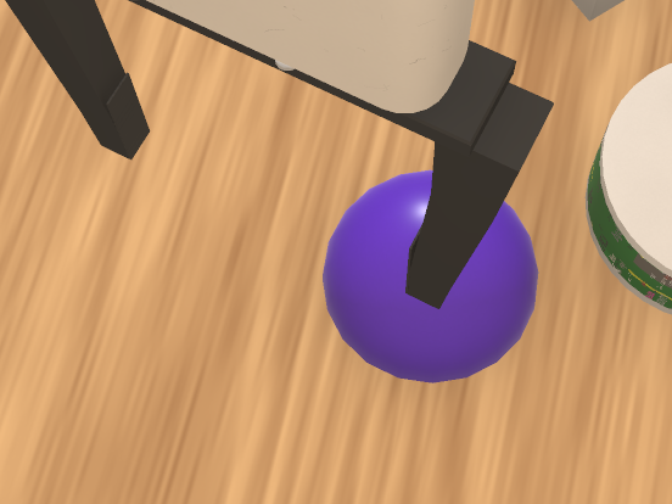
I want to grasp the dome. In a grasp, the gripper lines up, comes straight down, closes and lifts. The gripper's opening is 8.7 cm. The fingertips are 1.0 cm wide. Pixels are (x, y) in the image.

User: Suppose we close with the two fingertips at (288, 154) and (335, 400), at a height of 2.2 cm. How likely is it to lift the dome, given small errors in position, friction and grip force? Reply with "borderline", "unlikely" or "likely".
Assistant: unlikely
